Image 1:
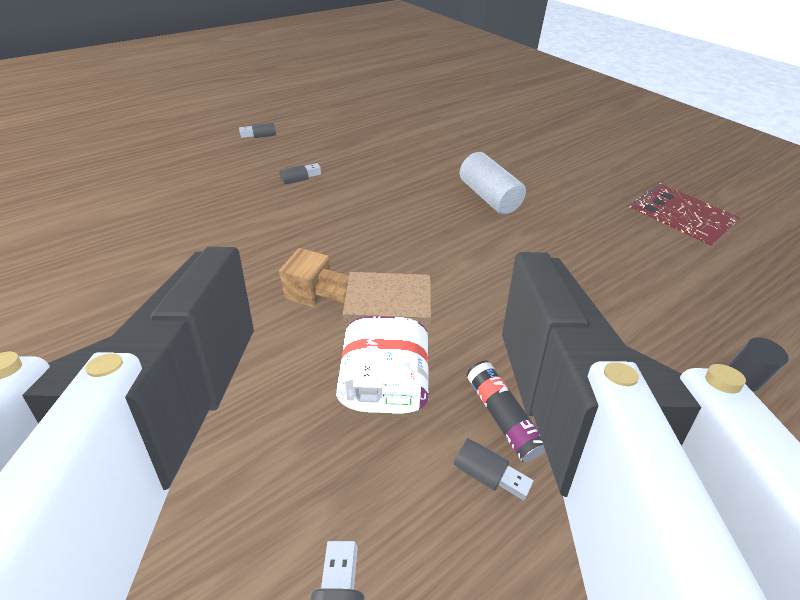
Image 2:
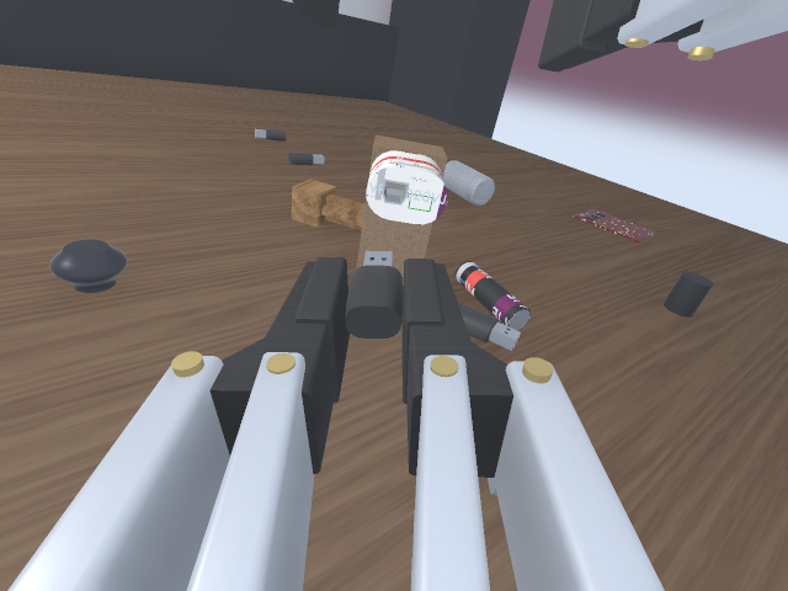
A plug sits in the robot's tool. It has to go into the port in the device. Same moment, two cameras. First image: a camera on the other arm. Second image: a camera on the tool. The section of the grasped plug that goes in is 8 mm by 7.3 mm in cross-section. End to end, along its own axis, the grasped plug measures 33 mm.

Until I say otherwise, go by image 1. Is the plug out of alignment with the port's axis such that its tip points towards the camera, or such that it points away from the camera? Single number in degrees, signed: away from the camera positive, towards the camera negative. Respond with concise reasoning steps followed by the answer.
If it were straight, the plug would be seen about 74° from end-on
It's seen about 74° from end-on
Its tail end leans 74 - 74 = 0°
Final answer: 0
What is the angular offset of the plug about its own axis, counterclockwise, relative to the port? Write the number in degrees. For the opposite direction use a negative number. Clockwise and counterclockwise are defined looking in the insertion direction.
9
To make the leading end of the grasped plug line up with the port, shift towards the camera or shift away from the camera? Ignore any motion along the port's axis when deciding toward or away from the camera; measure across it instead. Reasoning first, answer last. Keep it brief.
Image 1: tip at [343, 544], port at [367, 394]
Image 2: tip at [378, 261], port at [394, 192]
Let g be the gap along the axis, d the offset away from image 1's camera, and s the offset to the right in image 1
s ≈ -2.6 mm
In image 1 it looks 43.1 mm out along the axis: 0.84 g + 0.54 d + 0.01 s = 43.1
In image 2 it looks 20.7 mm out along the axis: 0.3 g + 0.93 d + 0.23 s = 20.7
Solving: g = 46.2 mm, d = 8.0 mm
Final answer: towards
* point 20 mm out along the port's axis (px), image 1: [362, 448]
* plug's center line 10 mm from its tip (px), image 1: [339, 584]
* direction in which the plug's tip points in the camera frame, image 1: [0.04, -0.70, 0.71]
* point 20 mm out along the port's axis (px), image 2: [394, 210]
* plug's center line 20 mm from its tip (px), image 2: [375, 295]
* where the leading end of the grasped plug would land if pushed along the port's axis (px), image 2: [383, 210]
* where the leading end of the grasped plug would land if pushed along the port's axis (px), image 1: [359, 406]
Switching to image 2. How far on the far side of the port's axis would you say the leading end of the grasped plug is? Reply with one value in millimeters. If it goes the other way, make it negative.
7.4
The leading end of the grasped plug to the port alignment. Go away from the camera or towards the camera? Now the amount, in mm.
7.4 mm towards
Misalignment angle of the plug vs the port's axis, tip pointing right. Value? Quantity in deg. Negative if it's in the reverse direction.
0
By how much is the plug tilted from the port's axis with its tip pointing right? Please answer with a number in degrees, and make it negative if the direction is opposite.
0
